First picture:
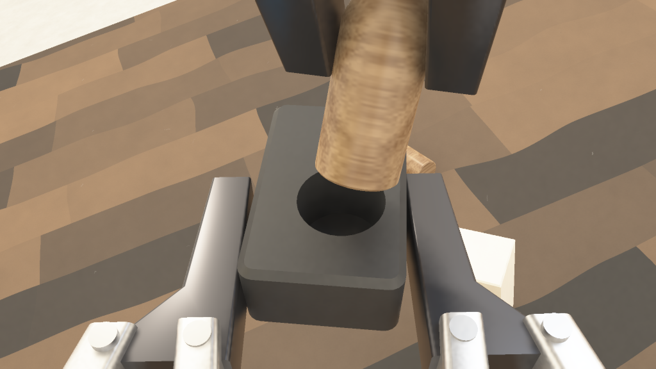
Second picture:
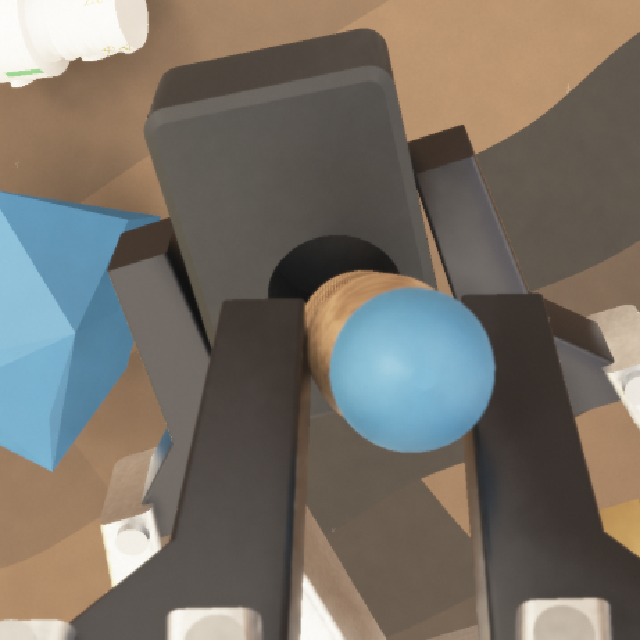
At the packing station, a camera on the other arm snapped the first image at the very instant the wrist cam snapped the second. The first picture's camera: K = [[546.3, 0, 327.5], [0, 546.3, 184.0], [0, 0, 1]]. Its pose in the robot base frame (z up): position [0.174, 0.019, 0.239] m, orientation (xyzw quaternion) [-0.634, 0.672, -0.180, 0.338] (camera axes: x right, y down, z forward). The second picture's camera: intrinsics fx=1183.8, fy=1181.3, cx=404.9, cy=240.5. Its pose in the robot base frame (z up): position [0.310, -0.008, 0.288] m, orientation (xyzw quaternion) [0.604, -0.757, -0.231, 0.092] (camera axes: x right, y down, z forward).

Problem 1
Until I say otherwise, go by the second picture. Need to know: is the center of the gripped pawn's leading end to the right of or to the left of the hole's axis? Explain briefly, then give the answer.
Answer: Leading end at (362, 333), hole at (336, 296)
Gap along the axis ≈ 8.7 mm
Pushed straight in, it lands at (359, 298)
Its miss has a component of 23.2 px to the right
Scale that way ≈ 7.98 px/mm
Offset = 23.2 / 7.98 = 2.9 mm
Answer: right
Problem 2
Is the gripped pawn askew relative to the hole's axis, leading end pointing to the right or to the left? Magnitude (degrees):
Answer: left, 5 deg
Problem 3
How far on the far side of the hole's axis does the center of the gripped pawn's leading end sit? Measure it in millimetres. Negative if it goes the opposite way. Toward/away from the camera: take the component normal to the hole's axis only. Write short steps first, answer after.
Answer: The second picture: leading end at (362, 333), hole at (336, 296)
The first picture: leading end at (356, 173), hole at (341, 199)
Let g be the gap along the axis, d the offset away from the second picture's camera, and s the offset to the right in the second picture
s ≈ 2.9 mm
In the second picture it looks 4.6 mm out along the axis: 0.49 g + 0.87 d - 0.02 s = 4.6
In the first picture it looks 4.7 mm out along the axis: 0.64 g - 0.75 d - 0.18 s = 4.7
Solving: g = 8.7 mm, d = 0.5 mm
Answer: 0.5
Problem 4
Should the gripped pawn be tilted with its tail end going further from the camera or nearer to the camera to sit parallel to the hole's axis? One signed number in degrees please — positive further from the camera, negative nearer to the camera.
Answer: 27
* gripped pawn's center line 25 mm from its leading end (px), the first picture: (387, 32)
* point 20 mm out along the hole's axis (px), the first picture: (341, 122)
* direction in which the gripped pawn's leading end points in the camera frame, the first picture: [-0.18, 0.90, 0.40]
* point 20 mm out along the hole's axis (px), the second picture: (339, 384)
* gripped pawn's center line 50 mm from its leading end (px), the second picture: (423, 377)
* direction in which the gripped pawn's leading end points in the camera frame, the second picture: [-0.13, 0.01, 0.99]
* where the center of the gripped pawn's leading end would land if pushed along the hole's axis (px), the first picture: (355, 204)
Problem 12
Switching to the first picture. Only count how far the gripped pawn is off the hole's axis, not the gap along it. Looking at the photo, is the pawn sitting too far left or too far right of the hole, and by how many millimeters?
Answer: Too far right, 2.7 mm
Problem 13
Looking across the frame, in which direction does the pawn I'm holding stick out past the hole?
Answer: To the right.
